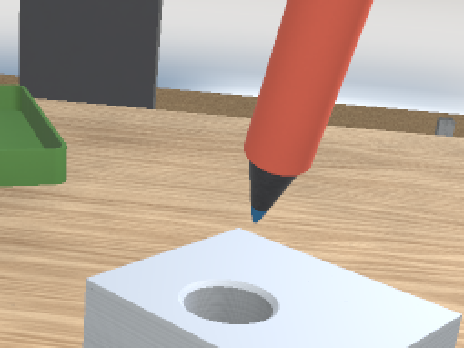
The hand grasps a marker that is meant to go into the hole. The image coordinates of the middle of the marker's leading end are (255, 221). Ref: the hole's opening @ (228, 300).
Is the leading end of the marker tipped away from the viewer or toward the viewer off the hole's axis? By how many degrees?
away, 20°
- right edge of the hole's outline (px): (273, 306)
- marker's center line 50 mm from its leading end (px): (313, 47)
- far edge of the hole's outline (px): (231, 282)
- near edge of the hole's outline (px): (225, 320)
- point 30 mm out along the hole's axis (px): (240, 192)
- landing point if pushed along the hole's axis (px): (245, 300)
